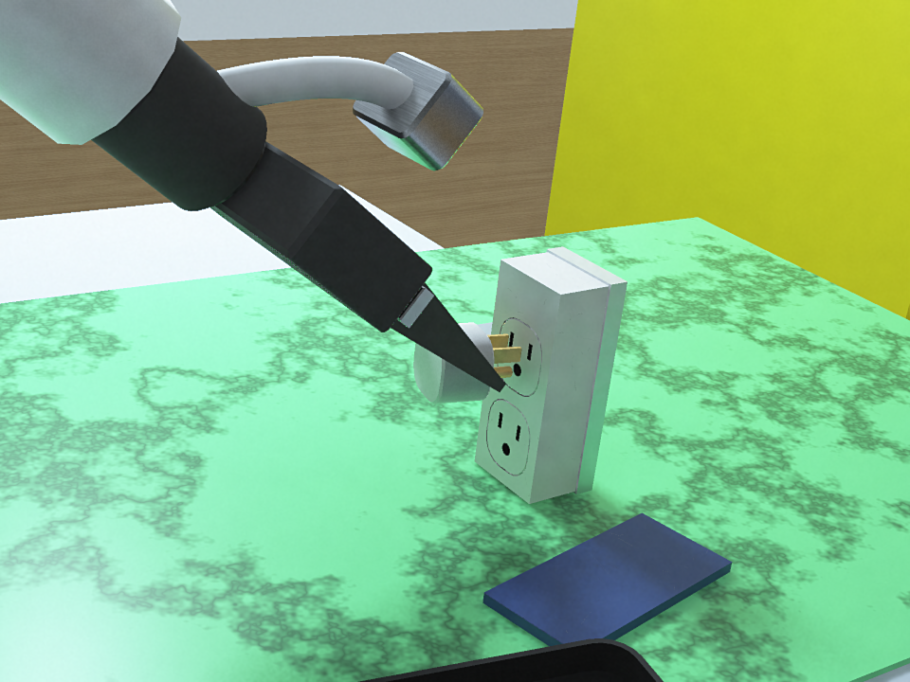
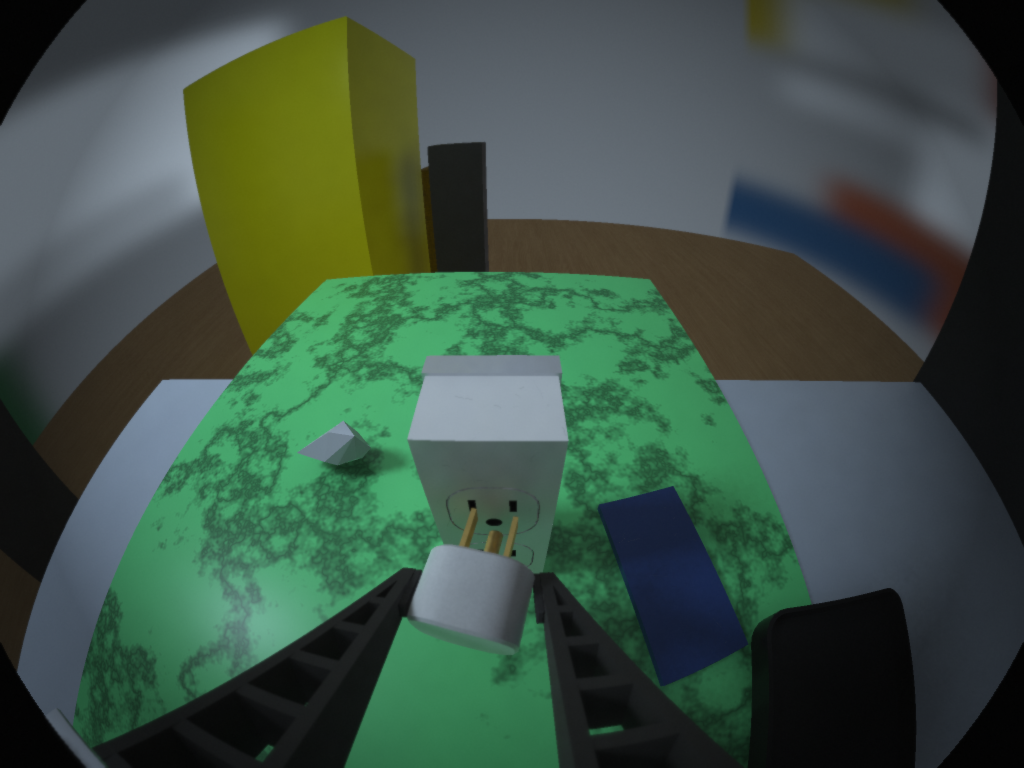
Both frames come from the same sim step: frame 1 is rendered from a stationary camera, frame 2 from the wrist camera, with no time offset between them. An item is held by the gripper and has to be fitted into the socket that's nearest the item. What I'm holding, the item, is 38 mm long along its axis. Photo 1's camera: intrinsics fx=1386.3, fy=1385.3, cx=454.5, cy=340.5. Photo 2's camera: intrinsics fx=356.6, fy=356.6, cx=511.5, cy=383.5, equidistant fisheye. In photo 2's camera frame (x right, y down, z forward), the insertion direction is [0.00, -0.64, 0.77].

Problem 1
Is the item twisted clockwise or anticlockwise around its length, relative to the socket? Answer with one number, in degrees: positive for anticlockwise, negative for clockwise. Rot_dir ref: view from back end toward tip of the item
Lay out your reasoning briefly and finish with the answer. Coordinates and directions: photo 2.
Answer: Across its tip, its midline runs from [474, 520] to [518, 529]
Matched to the socket, that would run from [474, 520] to [518, 529]
So it's rolled about 0°
So: 0

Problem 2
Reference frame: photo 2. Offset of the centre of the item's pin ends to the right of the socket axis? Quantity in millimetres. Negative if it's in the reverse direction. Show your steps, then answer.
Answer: Tip at [496, 524], socket at [493, 514]
Gap along the axis ≈ 4.2 mm
Pushed straight in, it lands at [496, 513]
Its miss has a component of 3.0 px to the right
Scale that way ≈ 3.11 px/mm
Offset = 3.0 / 3.11 = 1.0 mm
So: 1.0

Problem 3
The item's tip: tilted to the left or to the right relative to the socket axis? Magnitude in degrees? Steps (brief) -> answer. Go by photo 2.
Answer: Tip at [496, 524]
30 mm back along its center line: [470, 613]
If it were straight, that would be at [493, 616]
The difference has a component of 23.4 px to the left
At about 3.66 px/mm, that's 23.4 / 3.66 = 6.4 mm
Its back end leans asin(6.4 / 30) = 12° that way, so its tip points to the right
So: 12° right

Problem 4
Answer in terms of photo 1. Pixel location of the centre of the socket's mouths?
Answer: [518, 357]

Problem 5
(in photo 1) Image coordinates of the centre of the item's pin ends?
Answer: [512, 358]

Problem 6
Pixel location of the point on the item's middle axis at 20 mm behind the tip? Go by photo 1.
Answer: [468, 361]

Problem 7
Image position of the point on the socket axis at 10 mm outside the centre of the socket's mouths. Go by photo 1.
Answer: [499, 361]

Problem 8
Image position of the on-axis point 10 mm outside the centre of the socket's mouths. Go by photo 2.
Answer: [492, 541]

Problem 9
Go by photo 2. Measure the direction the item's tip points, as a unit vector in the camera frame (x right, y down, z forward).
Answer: [0.21, -0.62, 0.76]

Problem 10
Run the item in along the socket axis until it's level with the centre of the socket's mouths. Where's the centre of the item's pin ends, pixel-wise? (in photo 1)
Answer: [520, 357]

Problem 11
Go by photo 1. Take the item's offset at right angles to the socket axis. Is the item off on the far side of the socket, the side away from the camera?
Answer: No

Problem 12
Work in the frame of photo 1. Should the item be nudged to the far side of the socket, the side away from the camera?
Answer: Yes

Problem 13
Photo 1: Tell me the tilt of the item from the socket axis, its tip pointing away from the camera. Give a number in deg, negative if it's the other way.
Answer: -10

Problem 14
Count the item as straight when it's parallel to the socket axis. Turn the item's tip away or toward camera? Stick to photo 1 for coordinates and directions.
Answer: away
